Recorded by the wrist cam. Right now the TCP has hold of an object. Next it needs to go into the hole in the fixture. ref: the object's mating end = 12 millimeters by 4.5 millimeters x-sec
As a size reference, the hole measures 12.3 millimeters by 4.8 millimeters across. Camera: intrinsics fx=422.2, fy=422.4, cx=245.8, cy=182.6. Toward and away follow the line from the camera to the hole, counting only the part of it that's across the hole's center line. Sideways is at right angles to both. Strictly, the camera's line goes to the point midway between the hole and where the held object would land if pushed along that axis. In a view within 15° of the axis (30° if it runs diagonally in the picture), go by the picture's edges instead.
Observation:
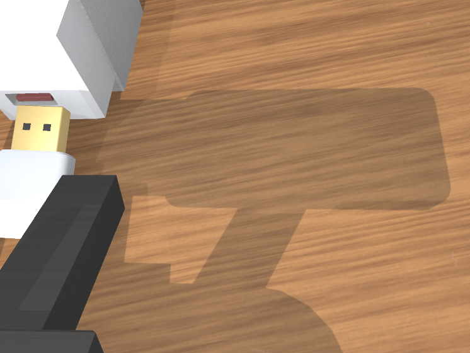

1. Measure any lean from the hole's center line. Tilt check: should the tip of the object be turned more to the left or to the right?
right

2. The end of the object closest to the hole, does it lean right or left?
It leans left.

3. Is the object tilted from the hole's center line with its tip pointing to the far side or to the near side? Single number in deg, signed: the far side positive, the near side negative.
-17

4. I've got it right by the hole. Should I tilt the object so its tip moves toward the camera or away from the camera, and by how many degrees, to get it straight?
Tip away from the camera, 17°

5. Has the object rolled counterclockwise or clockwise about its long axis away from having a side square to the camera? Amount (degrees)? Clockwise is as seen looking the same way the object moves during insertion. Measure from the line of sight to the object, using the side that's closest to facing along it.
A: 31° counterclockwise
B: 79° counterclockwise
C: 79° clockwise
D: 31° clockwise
A
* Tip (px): (44, 108)
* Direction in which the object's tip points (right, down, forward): [0.06, -0.98, 0.17]
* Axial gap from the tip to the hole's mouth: 2.1 mm
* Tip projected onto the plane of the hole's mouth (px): (47, 101)
